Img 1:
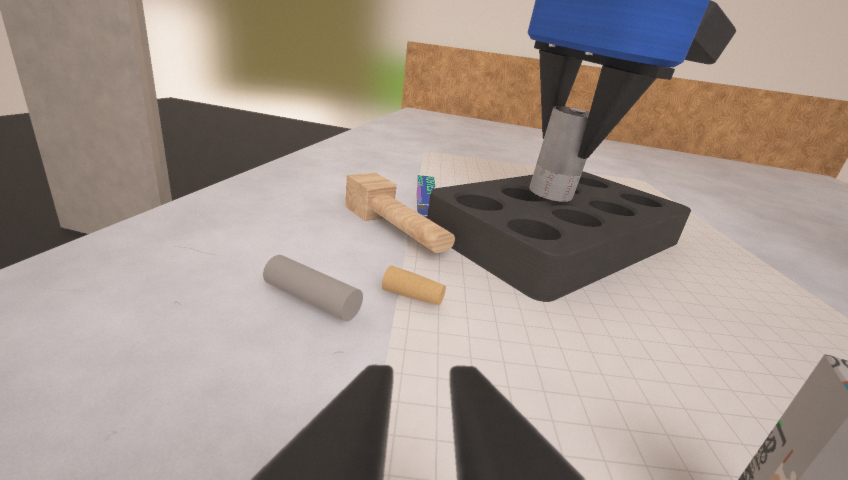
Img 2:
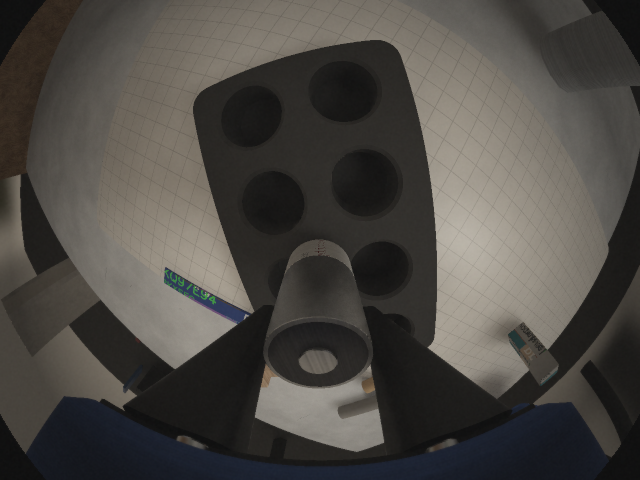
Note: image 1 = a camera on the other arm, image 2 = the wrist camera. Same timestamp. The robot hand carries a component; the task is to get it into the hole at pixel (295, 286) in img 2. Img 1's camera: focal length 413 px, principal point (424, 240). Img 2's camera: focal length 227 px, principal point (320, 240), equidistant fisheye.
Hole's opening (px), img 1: (523, 192)
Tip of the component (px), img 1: (550, 192)
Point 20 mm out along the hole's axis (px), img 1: (529, 167)
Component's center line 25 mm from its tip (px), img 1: (560, 161)
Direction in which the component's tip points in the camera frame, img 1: [-0.15, 0.86, 0.49]
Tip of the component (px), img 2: (319, 269)
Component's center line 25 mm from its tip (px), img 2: (318, 295)
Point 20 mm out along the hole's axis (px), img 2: (288, 306)
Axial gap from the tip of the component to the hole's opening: 4.6 mm
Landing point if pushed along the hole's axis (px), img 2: (319, 265)
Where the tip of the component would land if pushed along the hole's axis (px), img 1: (549, 198)
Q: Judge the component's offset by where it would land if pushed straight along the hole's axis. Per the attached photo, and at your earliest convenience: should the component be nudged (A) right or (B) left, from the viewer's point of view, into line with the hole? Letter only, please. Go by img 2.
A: B
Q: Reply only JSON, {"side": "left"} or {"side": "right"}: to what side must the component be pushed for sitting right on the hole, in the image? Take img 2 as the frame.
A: {"side": "left"}
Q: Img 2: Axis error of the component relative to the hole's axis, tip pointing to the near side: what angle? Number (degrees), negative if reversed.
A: -1.1
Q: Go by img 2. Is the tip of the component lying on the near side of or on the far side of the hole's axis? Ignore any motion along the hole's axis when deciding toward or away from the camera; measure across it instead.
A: Near side
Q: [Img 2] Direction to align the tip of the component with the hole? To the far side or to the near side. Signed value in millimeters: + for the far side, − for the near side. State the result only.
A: 17.3
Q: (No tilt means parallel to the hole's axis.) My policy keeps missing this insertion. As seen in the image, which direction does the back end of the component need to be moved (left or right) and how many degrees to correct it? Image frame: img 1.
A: Left, 3.0 degrees
